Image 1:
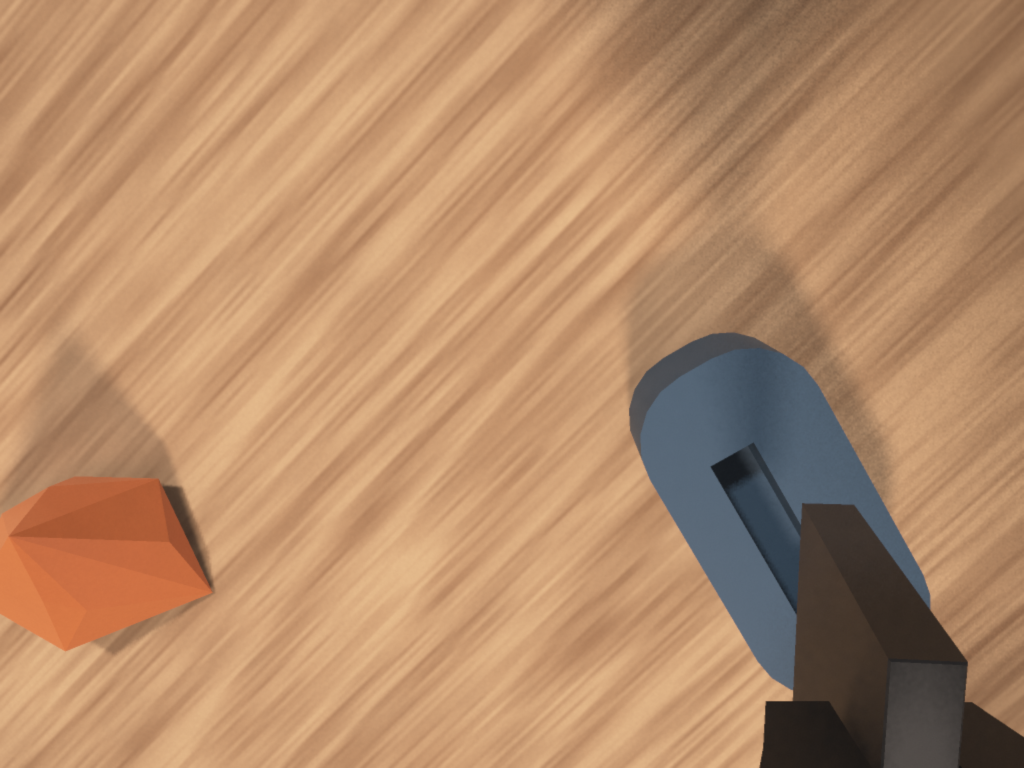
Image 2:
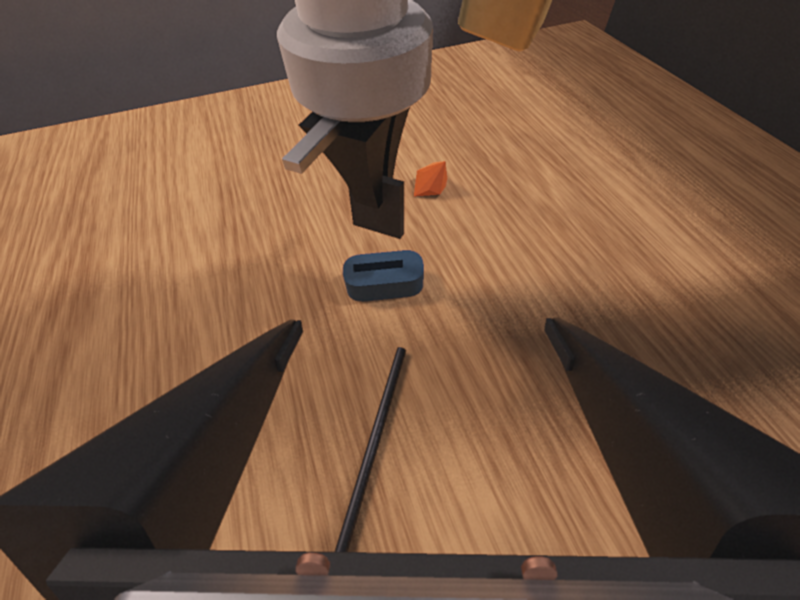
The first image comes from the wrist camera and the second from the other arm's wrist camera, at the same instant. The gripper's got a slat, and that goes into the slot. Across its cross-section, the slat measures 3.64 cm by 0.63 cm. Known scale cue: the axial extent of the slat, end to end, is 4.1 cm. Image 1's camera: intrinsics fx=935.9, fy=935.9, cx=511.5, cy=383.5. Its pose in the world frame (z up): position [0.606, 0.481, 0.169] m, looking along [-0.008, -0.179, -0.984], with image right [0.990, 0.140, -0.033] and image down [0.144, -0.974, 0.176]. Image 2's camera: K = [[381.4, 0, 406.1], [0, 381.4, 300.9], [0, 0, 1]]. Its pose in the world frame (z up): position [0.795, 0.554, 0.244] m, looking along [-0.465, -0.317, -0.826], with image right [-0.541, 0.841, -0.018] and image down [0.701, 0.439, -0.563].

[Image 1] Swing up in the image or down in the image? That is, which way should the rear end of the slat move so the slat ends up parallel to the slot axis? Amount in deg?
Up, 1°
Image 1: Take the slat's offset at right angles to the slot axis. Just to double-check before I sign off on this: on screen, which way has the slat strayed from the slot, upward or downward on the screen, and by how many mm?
Upward, 1 mm
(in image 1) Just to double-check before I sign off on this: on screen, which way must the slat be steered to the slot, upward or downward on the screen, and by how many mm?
Downward, 1 mm
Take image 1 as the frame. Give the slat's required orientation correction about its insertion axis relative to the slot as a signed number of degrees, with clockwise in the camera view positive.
-30°
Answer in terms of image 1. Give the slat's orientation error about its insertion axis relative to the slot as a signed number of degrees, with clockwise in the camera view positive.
30°
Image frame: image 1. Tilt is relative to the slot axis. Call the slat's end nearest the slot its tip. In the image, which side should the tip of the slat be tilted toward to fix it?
Left
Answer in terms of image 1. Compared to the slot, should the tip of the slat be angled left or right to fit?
Left.
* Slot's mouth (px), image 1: [787, 551]
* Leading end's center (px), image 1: [820, 639]
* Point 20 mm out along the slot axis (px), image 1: [823, 600]
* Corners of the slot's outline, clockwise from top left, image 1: [710, 466], [753, 442], [863, 633], [820, 656]
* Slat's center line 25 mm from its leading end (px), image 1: [867, 750]
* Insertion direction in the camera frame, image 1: [0.03, -0.18, 0.98]
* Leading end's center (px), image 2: [378, 229]
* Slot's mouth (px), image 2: [378, 265]
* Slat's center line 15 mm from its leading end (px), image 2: [377, 211]
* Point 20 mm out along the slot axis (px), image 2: [376, 248]
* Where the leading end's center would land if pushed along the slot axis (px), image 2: [381, 261]
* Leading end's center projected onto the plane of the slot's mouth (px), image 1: [759, 546]
